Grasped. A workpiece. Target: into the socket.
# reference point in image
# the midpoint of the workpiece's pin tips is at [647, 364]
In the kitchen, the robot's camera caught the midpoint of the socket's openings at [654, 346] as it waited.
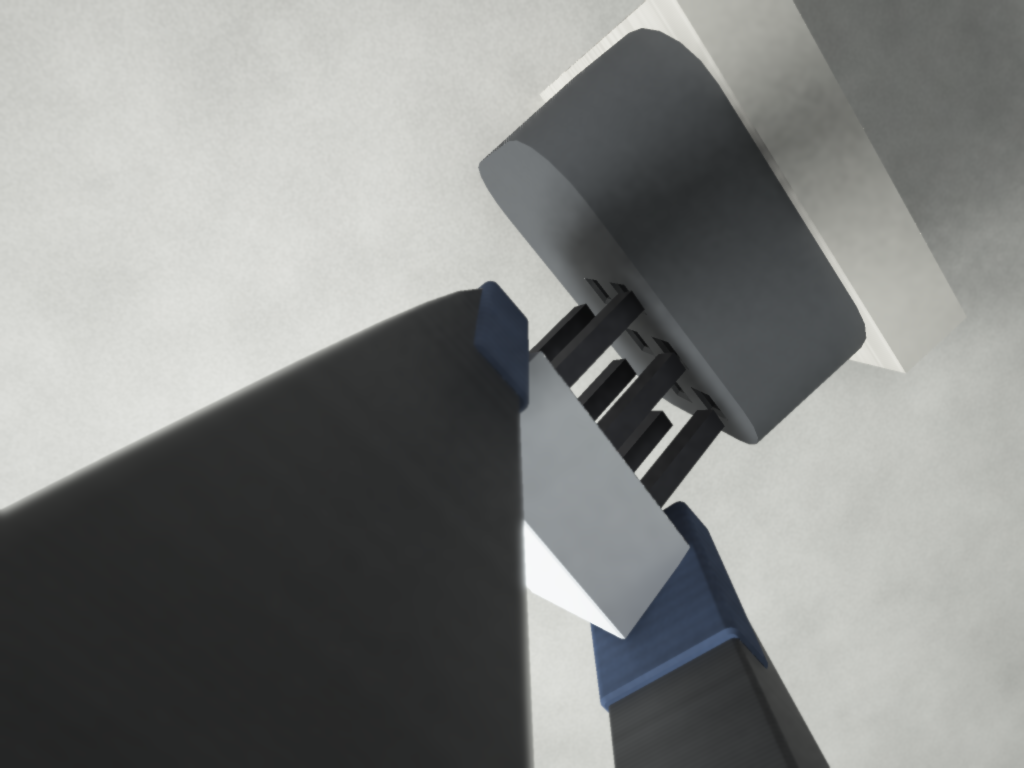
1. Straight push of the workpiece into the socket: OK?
Not yet. Swing the workpiece's back end 5° up in the image and 21° away from the camera, pivoting on its leading end. Move the workpiece 1 mm up in the image and 4 mm away from the camera. Then push it straight in.
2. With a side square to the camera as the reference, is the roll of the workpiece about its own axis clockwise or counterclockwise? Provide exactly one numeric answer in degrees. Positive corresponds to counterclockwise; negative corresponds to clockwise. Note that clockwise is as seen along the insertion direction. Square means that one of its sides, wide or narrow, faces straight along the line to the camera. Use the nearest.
-26
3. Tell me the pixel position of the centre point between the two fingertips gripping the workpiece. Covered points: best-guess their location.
[557, 452]
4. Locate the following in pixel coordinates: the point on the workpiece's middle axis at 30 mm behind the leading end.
[531, 494]
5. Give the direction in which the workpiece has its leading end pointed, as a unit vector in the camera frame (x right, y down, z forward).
[0.66, -0.65, 0.38]
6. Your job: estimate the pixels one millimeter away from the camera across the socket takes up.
1.3
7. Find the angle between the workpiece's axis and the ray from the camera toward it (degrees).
58°
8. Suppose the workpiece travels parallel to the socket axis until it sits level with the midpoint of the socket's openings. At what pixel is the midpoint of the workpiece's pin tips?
[664, 349]
